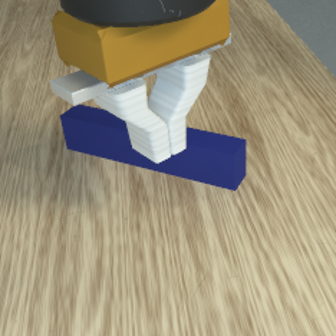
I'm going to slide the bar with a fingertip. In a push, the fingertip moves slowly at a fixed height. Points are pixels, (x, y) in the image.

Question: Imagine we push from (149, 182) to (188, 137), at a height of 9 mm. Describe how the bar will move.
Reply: It slides, and turns counterclockwise by about 45° (seen from above).
